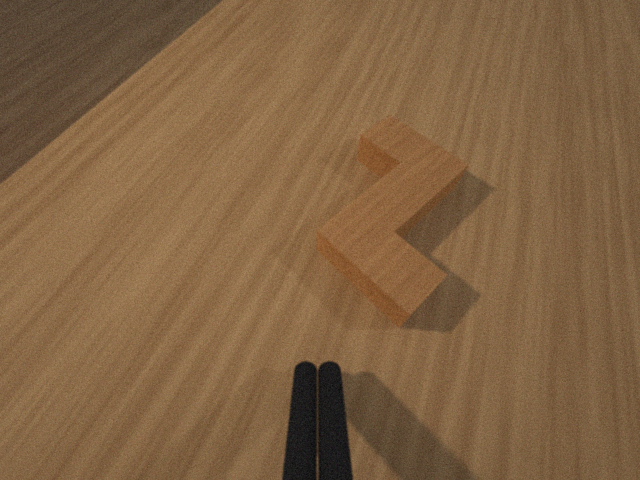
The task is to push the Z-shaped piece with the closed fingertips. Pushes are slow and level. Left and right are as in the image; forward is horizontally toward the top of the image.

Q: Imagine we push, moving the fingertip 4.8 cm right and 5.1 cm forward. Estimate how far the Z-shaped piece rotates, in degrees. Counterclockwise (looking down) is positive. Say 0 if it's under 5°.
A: 17
